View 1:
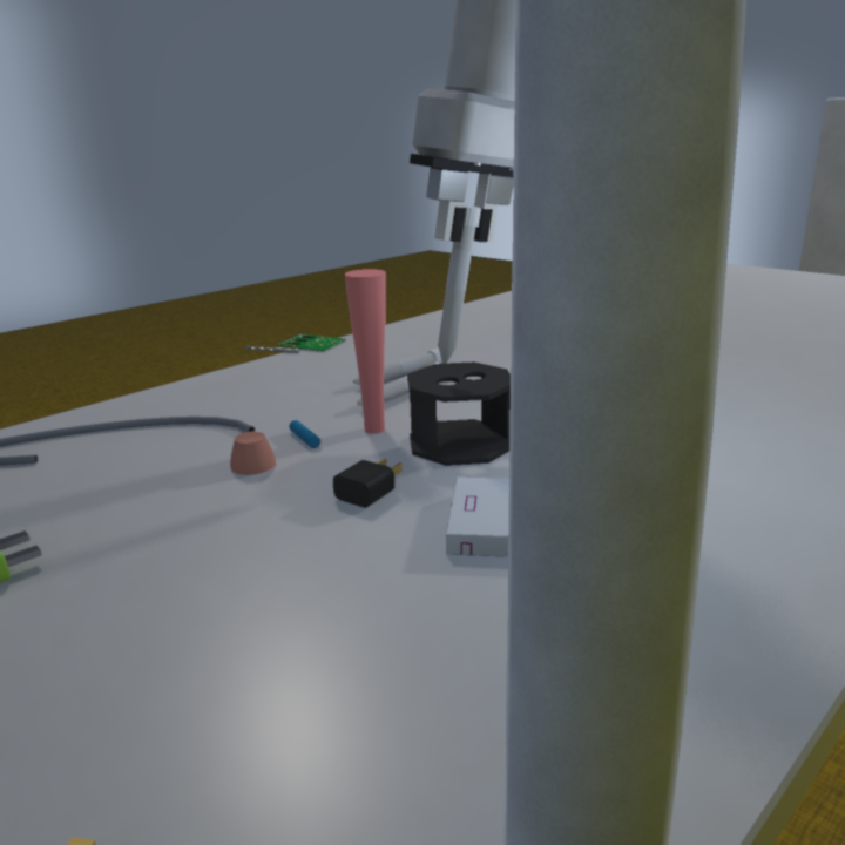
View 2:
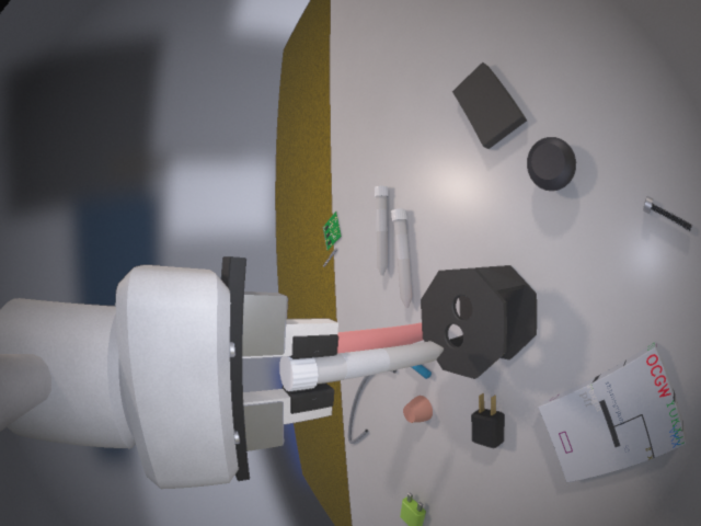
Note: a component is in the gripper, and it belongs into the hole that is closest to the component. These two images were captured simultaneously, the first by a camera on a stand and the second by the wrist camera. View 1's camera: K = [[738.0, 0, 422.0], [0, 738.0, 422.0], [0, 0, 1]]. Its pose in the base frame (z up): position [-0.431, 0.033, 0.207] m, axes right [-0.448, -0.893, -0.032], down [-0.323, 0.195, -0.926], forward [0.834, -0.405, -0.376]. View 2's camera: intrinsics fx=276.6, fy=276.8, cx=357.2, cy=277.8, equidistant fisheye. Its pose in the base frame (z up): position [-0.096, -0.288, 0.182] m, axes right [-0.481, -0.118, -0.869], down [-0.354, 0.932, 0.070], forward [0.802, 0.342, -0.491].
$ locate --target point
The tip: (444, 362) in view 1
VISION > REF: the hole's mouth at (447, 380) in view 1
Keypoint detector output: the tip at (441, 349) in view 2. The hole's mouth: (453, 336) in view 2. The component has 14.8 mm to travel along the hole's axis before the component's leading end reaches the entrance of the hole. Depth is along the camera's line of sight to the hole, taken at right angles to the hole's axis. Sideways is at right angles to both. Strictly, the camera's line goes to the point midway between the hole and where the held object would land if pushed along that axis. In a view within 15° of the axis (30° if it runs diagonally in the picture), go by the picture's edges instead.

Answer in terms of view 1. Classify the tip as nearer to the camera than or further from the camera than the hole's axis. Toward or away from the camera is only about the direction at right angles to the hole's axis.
nearer

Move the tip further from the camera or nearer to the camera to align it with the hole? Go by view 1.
further

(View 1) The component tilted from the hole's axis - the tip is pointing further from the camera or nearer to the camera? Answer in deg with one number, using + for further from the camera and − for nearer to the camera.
-2

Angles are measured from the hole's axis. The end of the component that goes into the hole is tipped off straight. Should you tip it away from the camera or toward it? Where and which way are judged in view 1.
away

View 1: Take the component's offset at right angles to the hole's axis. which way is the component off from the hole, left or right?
left

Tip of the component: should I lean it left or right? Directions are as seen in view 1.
Right.

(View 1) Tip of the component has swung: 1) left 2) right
1
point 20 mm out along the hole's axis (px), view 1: (446, 353)
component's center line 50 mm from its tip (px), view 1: (455, 290)
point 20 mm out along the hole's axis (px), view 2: (433, 342)
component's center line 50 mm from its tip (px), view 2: (384, 360)
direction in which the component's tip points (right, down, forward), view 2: [0.81, 0.06, 0.58]
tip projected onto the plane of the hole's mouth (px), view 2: (456, 344)
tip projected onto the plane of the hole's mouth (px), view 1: (444, 383)

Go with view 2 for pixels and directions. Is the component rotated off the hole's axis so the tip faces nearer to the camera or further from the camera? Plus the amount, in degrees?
further, 9°

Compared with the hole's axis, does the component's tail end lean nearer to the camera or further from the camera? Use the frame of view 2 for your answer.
nearer

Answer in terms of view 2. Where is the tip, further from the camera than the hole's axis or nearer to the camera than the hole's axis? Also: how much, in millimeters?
nearer, 0.3 mm
